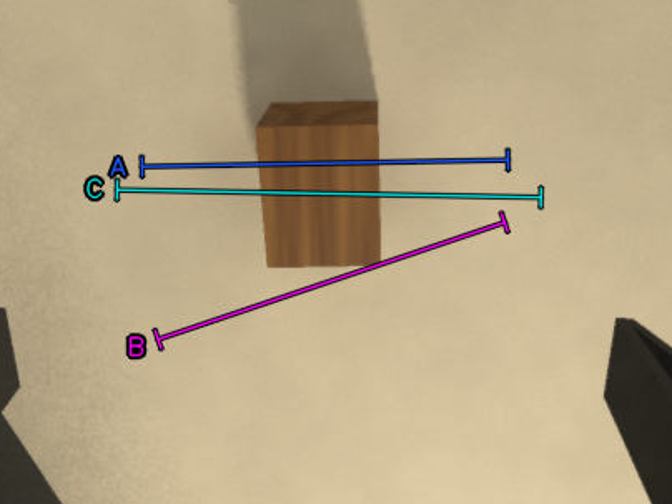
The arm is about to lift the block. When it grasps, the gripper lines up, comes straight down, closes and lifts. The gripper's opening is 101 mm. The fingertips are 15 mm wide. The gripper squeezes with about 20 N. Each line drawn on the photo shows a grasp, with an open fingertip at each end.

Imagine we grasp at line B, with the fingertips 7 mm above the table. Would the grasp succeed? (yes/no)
no
